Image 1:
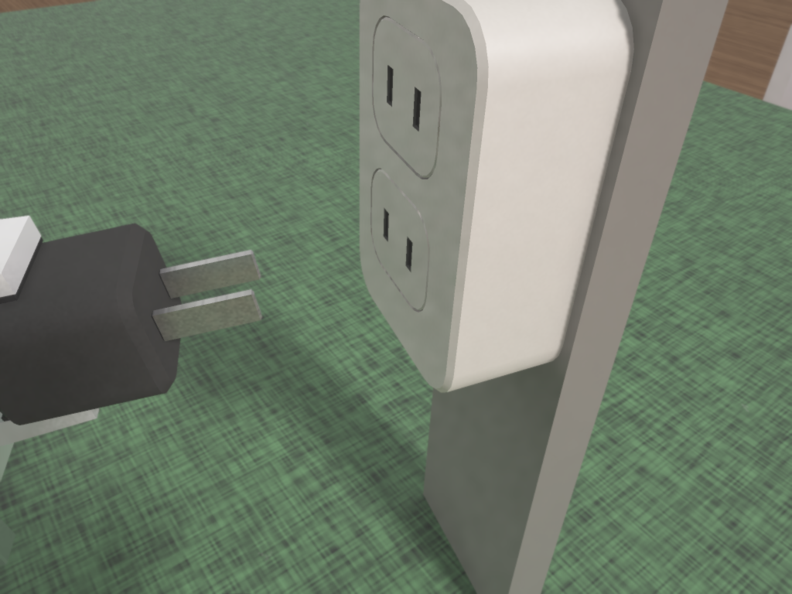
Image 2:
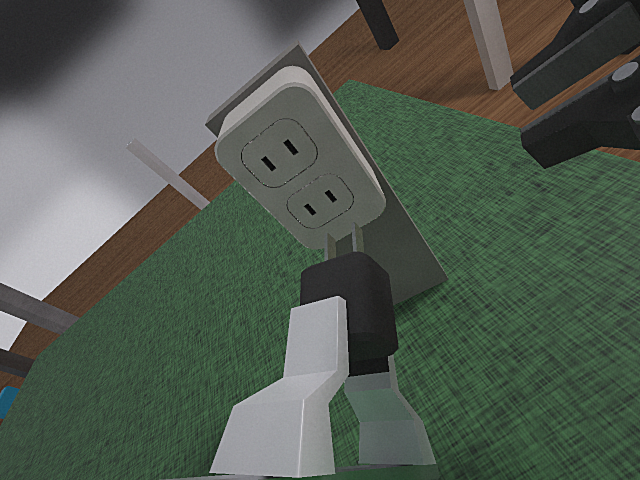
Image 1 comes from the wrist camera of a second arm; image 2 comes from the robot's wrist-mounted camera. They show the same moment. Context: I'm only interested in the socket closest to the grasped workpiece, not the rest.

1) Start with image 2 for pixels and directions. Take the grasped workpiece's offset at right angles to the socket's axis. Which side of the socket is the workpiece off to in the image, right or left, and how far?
Right, 7.4 mm

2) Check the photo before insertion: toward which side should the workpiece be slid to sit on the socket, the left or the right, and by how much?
The left, 7.4 mm

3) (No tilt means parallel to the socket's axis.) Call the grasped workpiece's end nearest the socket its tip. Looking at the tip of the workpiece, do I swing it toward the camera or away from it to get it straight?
Away

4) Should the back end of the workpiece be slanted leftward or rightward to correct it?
It should be slanted rightward.

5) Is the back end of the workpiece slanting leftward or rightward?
It slants leftward.

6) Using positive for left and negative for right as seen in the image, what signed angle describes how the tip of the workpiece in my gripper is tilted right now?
-8°

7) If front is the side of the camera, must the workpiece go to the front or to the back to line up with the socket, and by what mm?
To the back, 6.8 mm.

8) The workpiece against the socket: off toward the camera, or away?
toward the camera
